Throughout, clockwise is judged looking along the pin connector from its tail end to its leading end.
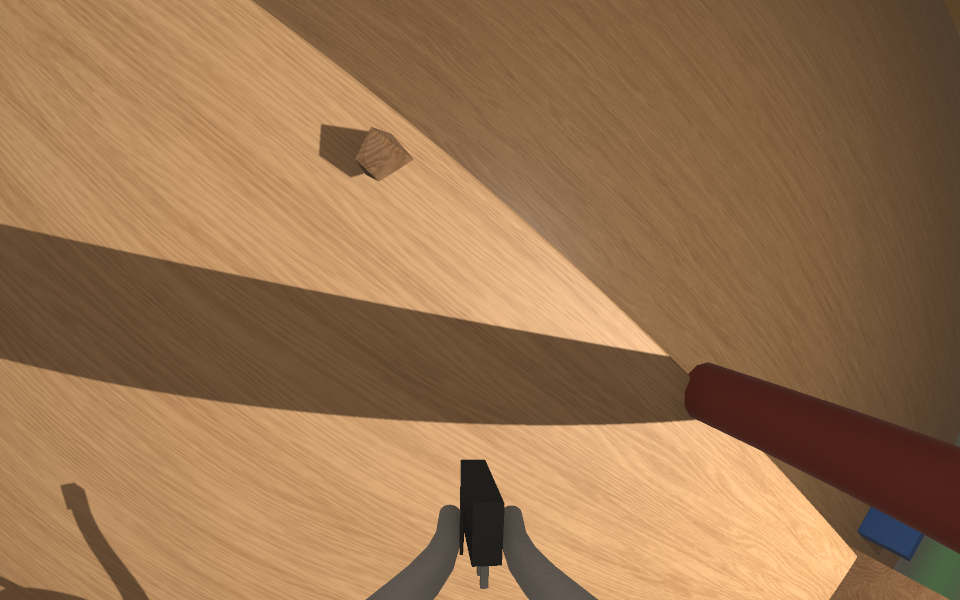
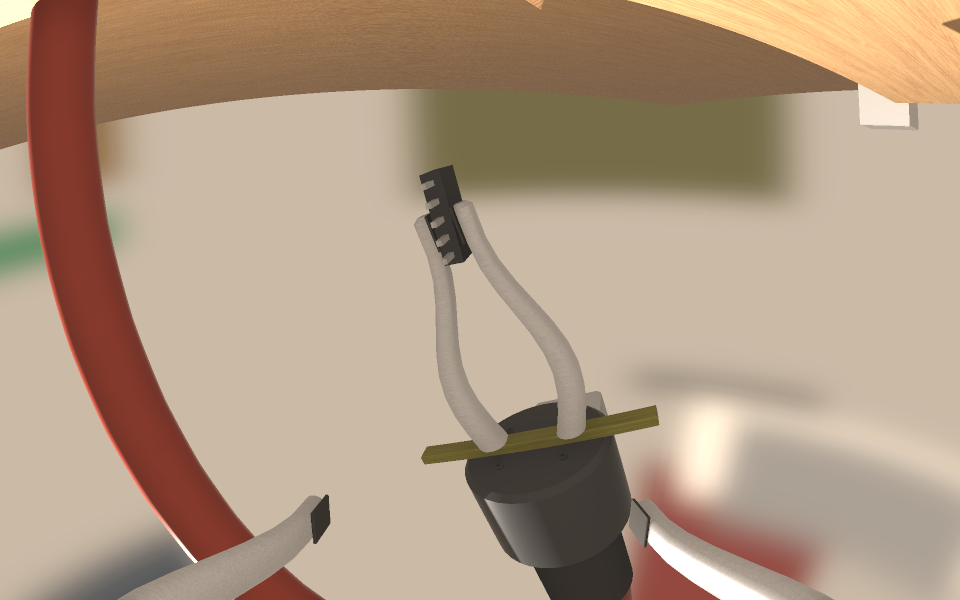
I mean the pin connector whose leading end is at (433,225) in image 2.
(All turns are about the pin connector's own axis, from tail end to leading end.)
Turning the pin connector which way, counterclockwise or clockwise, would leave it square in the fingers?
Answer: clockwise
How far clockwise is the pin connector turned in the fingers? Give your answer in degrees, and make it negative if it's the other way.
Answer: -7
